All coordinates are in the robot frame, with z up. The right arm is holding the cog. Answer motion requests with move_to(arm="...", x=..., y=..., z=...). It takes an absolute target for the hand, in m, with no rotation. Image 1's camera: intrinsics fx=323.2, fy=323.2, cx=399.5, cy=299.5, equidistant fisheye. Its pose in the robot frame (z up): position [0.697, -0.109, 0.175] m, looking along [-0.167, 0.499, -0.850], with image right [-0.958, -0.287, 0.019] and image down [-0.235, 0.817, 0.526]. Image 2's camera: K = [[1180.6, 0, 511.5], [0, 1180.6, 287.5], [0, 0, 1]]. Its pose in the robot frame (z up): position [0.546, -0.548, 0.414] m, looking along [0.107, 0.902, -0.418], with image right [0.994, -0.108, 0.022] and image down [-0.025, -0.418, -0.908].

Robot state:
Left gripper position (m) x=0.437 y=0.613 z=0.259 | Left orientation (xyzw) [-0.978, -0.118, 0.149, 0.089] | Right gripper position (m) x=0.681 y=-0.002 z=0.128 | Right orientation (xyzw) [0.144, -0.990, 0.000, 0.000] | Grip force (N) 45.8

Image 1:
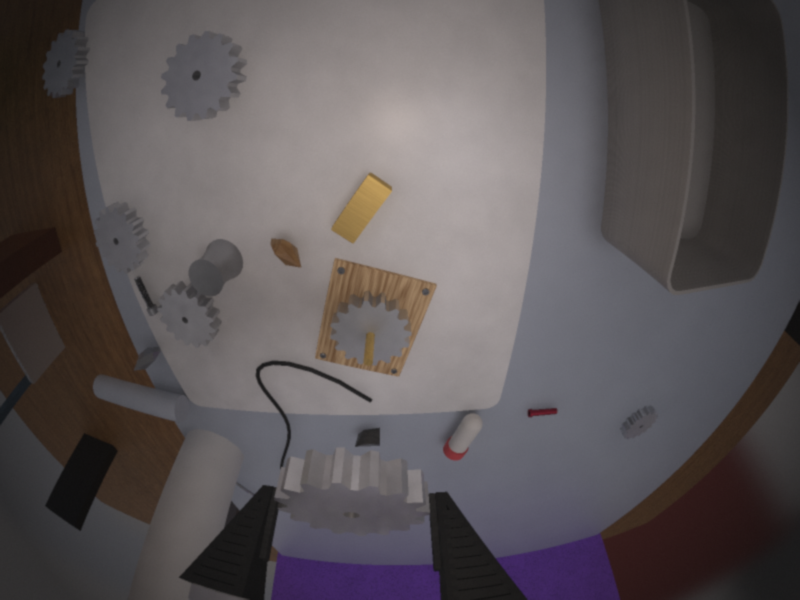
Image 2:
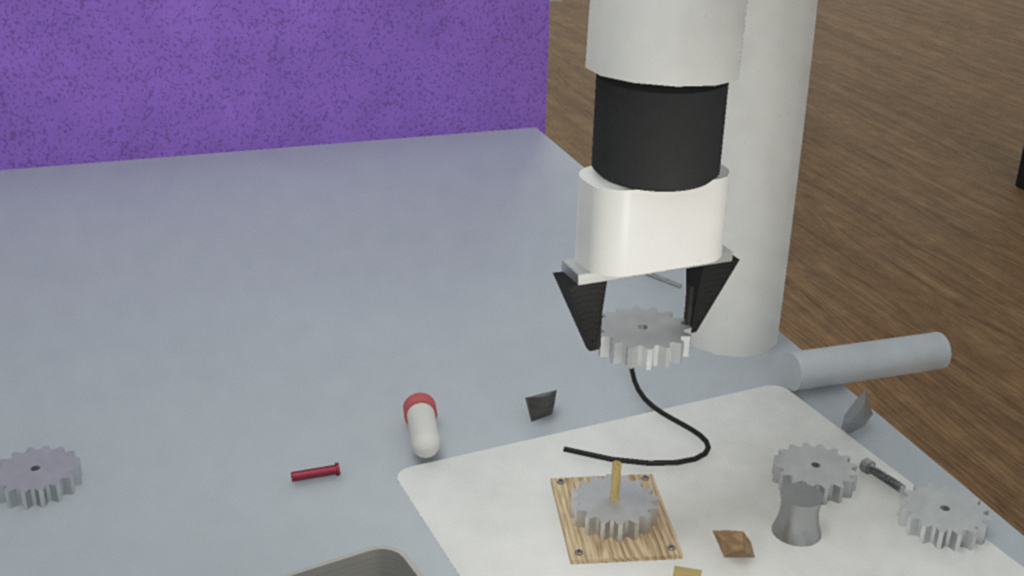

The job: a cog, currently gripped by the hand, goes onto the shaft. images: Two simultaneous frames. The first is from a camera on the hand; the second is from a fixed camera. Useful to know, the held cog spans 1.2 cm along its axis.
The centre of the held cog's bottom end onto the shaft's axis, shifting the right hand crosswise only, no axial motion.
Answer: move_to(arm="right", x=0.676, y=0.015, z=0.128)

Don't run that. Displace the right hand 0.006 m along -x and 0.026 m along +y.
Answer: move_to(arm="right", x=0.675, y=0.024, z=0.128)
